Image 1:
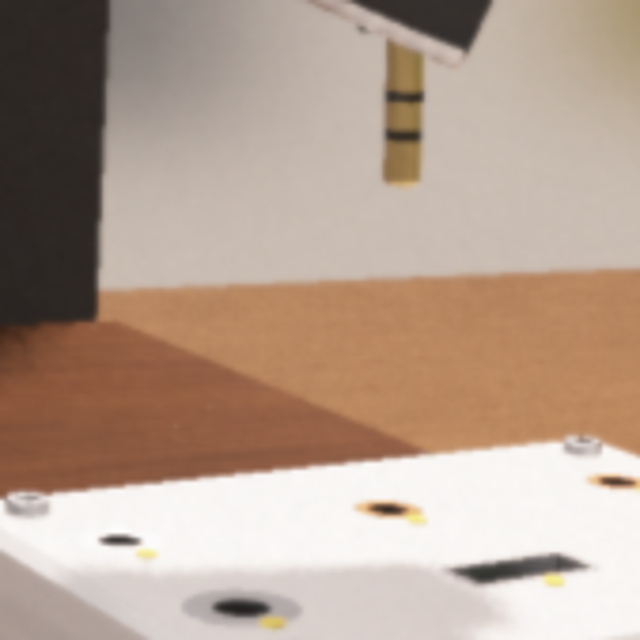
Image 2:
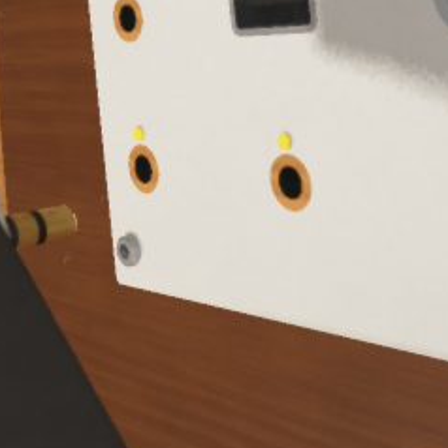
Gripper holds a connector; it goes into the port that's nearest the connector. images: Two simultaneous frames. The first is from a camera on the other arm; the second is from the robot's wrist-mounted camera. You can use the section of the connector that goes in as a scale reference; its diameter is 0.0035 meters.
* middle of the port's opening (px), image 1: [388, 509]
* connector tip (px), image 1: [401, 185]
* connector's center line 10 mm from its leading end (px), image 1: [404, 76]
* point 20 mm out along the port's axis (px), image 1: [401, 302]
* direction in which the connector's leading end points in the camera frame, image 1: [-0.04, 0.98, 0.20]
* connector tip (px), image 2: [70, 221]
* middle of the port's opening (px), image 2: [290, 182]
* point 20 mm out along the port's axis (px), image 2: [150, 204]
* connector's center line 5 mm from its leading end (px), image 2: [31, 228]
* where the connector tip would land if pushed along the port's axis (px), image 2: [294, 185]
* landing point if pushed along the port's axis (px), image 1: [380, 509]
